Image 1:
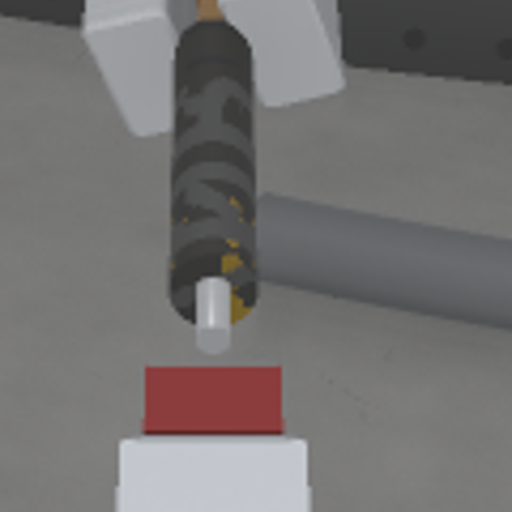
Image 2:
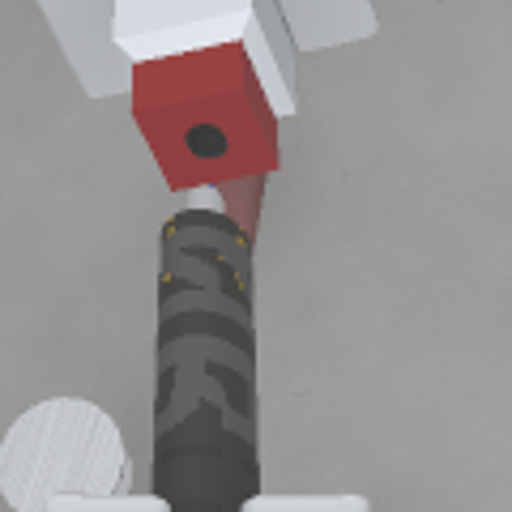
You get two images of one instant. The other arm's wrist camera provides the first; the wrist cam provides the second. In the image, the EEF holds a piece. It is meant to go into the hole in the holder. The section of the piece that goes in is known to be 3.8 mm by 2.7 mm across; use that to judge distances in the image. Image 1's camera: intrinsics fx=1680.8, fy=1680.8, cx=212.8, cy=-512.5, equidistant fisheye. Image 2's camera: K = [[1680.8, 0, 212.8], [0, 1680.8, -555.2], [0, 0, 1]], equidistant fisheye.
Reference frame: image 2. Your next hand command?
It's lined up and straight, so push it straight in.
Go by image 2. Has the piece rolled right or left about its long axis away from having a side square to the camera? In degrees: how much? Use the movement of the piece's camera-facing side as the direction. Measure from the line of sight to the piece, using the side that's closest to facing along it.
Can't tell exactly from this view: probably between 33° left and 1° right. I'd look again from closer, or from another side.
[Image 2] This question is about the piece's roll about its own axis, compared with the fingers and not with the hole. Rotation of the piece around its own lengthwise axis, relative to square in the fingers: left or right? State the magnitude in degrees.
Can't tell exactly from this view: somewhere between 23° left and 10° right. I'd look again from closer, or from another side.
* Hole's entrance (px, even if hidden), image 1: (213, 408)
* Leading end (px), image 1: (213, 340)
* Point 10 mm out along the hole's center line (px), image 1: (213, 311)
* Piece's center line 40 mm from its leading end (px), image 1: (213, 18)
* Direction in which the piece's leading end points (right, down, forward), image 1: [0.00, 0.39, -0.92]
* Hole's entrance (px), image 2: (206, 141)
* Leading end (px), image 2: (206, 200)
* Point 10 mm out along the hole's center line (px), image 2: (206, 227)
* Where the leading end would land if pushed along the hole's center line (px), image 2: (206, 141)
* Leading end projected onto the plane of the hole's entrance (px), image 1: (213, 408)
